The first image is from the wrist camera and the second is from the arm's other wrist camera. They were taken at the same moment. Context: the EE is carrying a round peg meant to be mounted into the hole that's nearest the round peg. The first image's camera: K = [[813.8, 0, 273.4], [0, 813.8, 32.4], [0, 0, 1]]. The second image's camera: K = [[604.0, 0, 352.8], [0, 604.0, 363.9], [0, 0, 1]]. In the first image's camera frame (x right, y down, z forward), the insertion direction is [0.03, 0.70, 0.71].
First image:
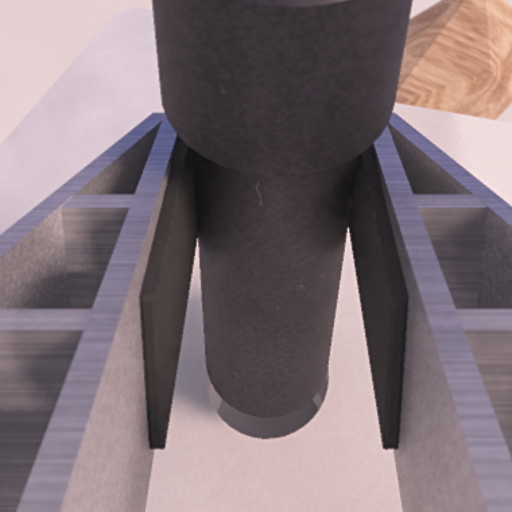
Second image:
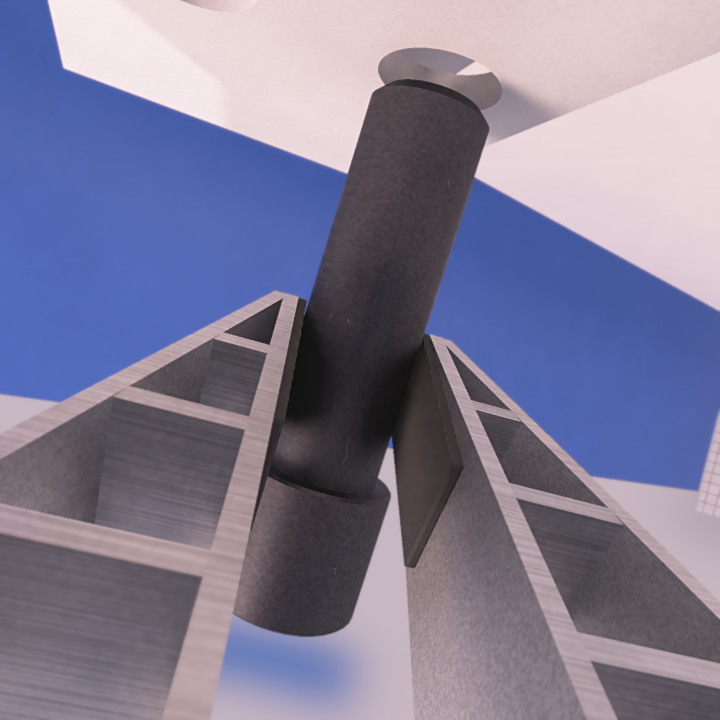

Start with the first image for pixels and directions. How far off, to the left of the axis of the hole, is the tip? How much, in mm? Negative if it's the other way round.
0

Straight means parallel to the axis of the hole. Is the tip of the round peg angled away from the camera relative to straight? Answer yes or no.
no

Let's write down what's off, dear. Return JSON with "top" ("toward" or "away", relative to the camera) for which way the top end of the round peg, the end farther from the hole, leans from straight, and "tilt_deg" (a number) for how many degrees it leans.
{"top": "away", "tilt_deg": 4}

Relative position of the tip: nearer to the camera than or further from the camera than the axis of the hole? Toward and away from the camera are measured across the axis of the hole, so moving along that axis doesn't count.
Further

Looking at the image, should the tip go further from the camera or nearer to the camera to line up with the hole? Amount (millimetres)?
Nearer, 1 mm

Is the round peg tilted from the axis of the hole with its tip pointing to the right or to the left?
Left

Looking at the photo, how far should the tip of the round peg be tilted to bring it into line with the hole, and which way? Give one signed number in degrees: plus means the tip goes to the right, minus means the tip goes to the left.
3°

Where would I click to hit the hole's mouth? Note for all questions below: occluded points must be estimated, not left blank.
(267, 373)

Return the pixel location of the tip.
(267, 361)

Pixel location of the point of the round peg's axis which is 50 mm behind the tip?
(274, 172)

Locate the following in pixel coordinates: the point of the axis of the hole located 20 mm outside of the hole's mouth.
(263, 321)

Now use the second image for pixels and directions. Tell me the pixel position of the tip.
(433, 103)

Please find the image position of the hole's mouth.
(439, 83)

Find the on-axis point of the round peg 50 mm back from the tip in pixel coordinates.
(345, 385)

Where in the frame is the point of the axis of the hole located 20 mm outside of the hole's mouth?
(410, 200)

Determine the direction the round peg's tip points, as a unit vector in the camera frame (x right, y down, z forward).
[0.30, -0.95, -0.08]

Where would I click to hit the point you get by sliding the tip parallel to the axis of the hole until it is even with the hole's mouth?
(437, 85)

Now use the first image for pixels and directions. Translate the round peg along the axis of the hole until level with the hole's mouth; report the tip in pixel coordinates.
(267, 368)

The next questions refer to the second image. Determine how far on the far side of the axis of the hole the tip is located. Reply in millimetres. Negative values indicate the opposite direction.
1

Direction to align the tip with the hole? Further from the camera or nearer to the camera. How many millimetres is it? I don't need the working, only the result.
Nearer, 1 mm
